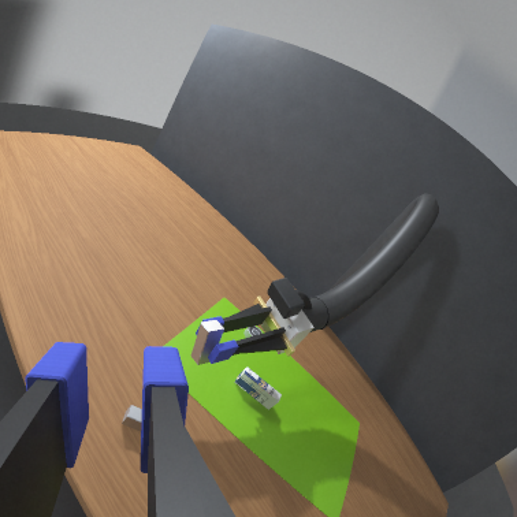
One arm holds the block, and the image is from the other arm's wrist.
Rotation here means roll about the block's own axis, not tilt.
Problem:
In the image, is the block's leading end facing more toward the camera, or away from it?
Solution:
Toward
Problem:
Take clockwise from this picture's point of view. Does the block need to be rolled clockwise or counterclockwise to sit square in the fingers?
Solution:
Clockwise
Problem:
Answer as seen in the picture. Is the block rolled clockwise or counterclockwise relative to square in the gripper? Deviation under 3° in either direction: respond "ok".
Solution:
Counterclockwise
